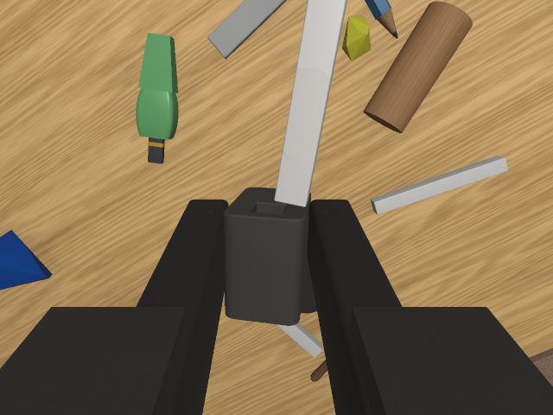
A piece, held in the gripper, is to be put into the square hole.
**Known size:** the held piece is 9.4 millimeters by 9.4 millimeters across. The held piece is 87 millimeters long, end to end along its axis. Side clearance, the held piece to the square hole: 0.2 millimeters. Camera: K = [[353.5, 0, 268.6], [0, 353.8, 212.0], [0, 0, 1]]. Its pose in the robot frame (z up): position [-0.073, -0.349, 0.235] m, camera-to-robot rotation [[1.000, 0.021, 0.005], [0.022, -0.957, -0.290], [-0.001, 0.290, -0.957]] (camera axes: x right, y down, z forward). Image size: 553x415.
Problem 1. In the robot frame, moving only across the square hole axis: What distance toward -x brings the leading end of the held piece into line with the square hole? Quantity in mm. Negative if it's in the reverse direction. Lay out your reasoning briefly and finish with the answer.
Move to the right ≈ -6.8 mm, along [1.00, 0.00, 0.04]
Move away from the viewer ≈ 1.1 mm, along [0.04, 0.03, -1.00]
x: -6.8 × 1.0 + 1.1 × 0.04 = -6.8 mm
Answer: 6.8
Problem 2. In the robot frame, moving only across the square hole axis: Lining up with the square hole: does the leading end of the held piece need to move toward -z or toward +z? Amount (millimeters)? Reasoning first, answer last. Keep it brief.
Move to the right ≈ -6.8 mm, along [1.00, 0.00, 0.04]
Move away from the viewer ≈ 1.1 mm, along [0.04, 0.03, -1.00]
z: -6.8 × 0.04 + 1.1 × -1.0 = -1.4 mm
Answer: -z, 1.4 mm
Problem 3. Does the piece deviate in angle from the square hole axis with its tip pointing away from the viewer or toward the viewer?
toward
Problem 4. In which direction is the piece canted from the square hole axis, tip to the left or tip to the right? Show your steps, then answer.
Tip at (291, 200)
50 mm back along its center line: (325, 17)
If it were straight, that would be at (299, 13)
The difference has a component of 25.9 px to the right
At about 3.88 px/mm, that's 25.9 / 3.88 = 6.7 mm
Its back end leans asin(6.7 / 50) = 8° that way, so its tip points to the left
Answer: left
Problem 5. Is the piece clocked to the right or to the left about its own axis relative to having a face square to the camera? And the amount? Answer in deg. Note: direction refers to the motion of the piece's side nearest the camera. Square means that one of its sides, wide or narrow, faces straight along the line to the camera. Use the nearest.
left, 5°
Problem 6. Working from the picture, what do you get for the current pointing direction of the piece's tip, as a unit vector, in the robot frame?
[-0.13, -0.99, 0.00]
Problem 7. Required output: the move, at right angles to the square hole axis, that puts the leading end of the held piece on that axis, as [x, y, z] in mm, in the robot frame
[-6.8, 0.0, -1.4]
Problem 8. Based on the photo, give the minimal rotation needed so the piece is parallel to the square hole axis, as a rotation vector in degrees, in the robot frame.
[2, 0, 8]
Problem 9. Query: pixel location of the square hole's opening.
(268, 207)
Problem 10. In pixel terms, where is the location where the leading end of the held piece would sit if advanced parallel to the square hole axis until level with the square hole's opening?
(291, 209)
